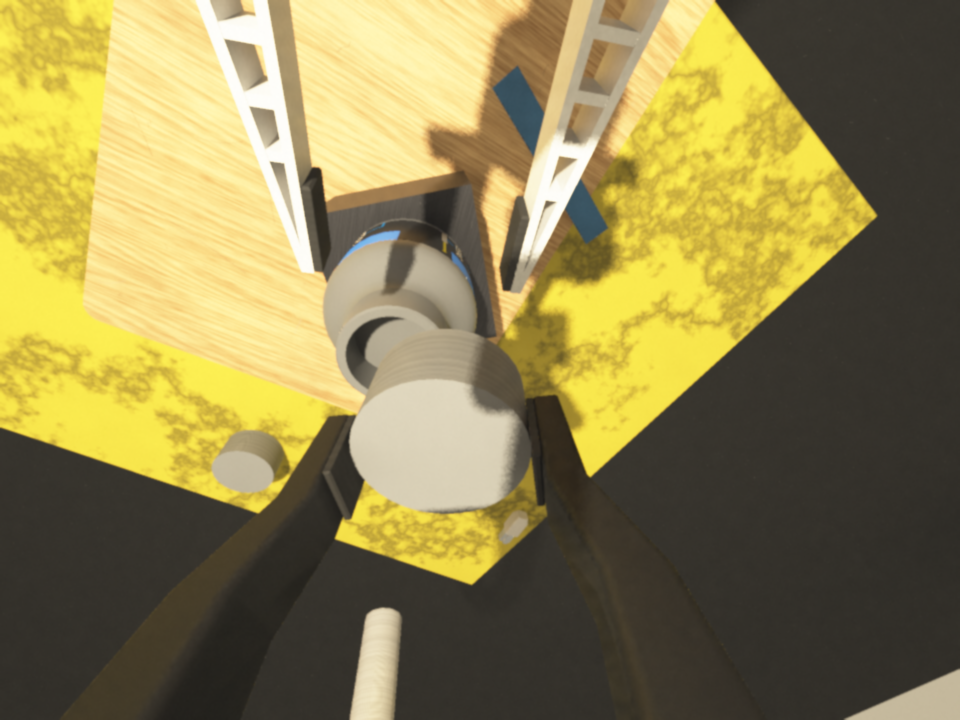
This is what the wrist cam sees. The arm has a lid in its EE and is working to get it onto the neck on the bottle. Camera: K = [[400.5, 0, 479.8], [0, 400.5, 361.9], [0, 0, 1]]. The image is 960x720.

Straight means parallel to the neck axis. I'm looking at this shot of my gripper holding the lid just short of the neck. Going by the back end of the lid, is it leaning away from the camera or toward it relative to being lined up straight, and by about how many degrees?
Away from the camera, 2°

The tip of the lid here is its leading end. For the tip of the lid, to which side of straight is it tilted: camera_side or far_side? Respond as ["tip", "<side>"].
["tip", "camera_side"]

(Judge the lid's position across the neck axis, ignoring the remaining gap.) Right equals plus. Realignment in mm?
-19 mm

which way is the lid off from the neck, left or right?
right

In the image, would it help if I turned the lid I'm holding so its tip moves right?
No
